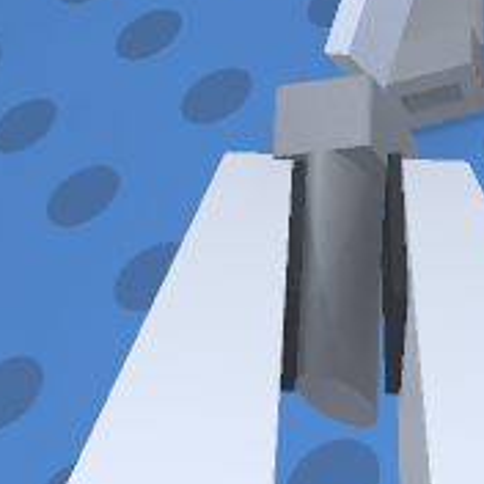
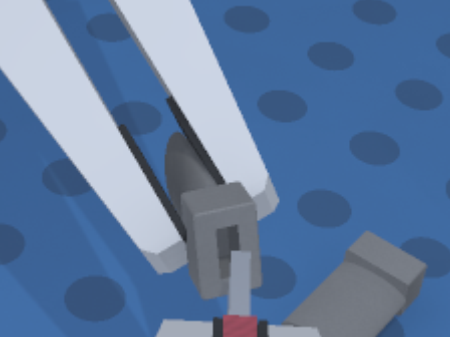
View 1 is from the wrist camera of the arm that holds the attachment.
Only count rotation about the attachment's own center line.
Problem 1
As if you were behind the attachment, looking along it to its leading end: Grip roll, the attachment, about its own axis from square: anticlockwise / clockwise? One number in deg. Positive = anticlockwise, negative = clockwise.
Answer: +21
